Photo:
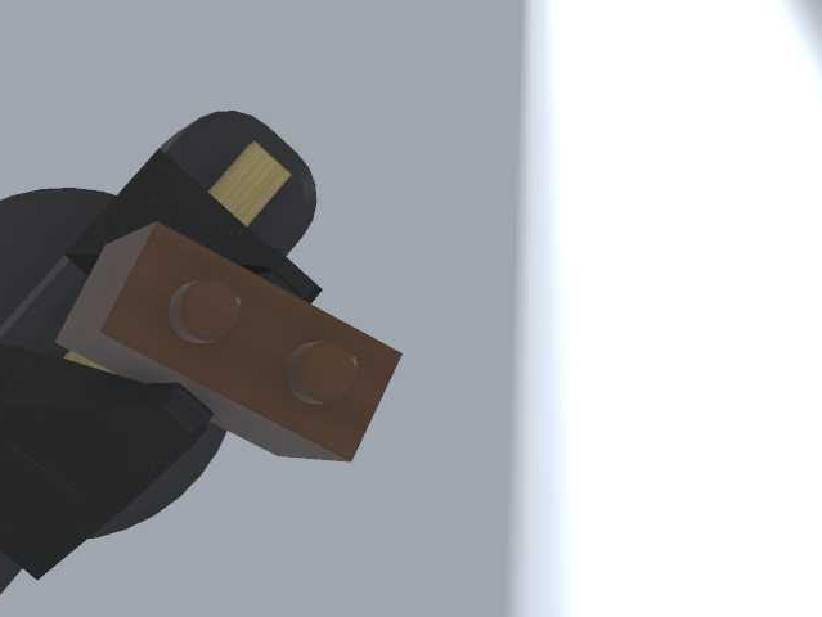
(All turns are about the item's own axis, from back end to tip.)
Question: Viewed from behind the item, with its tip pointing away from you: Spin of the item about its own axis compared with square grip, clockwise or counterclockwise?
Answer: Clockwise
